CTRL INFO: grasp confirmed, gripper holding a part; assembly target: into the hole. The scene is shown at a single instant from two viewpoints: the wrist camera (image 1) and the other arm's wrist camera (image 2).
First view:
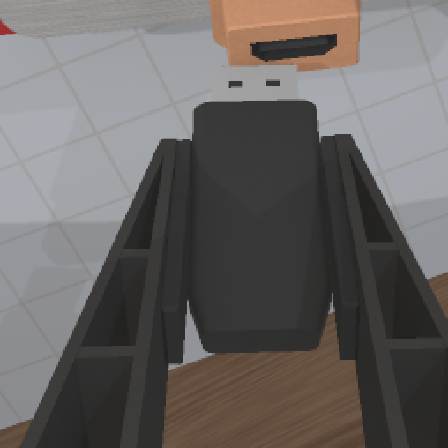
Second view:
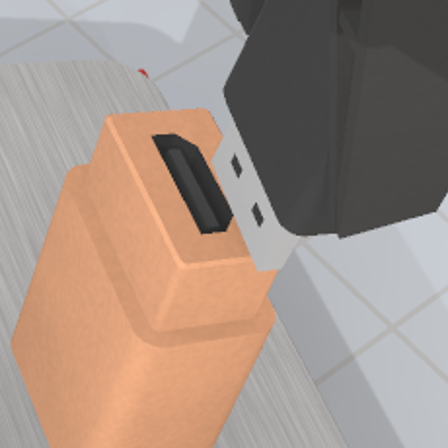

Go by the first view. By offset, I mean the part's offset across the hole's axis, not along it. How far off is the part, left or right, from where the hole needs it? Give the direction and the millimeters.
7 mm left
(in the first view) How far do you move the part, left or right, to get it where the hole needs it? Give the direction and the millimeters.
7 mm right
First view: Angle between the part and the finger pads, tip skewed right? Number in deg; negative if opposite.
0
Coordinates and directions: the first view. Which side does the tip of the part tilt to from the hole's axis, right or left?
right
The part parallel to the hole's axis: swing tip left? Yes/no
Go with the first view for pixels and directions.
yes
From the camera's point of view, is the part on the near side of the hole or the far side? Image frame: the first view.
The far side.
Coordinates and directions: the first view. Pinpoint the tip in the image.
(254, 74)
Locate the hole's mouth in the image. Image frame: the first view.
(294, 48)
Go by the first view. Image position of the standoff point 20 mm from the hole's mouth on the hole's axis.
(312, 142)
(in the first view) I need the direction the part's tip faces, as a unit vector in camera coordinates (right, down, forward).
[-0.02, -0.73, 0.69]
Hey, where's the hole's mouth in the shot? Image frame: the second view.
(195, 181)
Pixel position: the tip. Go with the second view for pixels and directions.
(252, 215)
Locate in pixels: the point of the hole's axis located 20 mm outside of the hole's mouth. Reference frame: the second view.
(254, 36)
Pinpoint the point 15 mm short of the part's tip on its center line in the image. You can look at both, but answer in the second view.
(305, 118)
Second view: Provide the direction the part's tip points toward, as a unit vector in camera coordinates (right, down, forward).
[-0.38, 0.64, 0.67]
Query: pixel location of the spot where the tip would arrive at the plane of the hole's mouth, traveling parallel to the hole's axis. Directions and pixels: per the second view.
(246, 228)
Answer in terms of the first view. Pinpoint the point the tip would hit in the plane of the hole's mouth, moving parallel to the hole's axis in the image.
(252, 65)
